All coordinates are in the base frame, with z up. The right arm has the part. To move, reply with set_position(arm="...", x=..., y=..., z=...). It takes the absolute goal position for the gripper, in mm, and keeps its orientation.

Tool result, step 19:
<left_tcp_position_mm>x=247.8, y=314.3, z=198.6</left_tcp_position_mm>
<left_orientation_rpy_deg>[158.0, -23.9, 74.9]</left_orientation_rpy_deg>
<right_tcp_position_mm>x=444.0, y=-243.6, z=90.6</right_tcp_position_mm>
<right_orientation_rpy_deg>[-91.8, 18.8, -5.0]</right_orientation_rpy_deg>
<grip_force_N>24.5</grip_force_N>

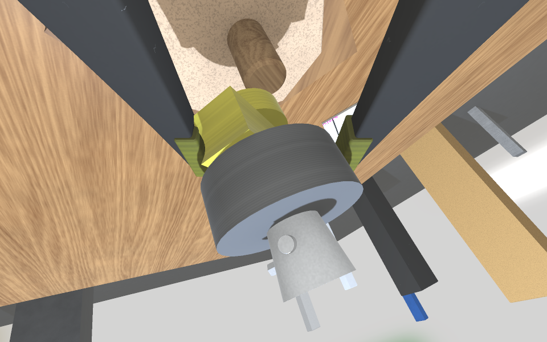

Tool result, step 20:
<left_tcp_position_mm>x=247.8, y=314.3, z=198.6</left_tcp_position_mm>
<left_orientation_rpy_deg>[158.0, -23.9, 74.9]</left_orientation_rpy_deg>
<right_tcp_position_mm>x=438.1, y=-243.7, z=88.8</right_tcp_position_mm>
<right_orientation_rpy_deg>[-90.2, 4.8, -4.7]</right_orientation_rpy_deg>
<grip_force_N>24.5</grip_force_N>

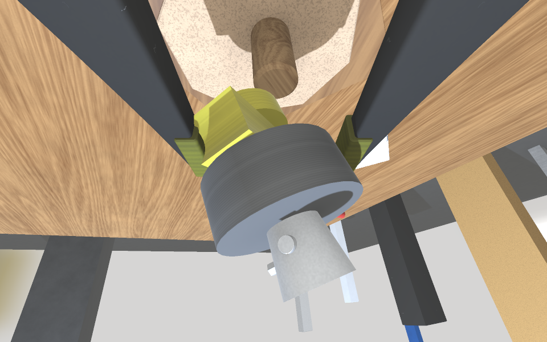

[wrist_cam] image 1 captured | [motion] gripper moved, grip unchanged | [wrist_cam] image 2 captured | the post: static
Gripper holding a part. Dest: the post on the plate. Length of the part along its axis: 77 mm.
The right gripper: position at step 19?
x=444.0, y=-243.6, z=90.6

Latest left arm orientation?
[158.0, -23.9, 74.9]

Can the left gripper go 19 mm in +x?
set_position(arm="left", x=266.8, y=314.3, z=198.6)

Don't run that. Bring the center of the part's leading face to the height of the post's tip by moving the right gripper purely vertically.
set_position(arm="right", x=438.1, y=-243.7, z=72.4)
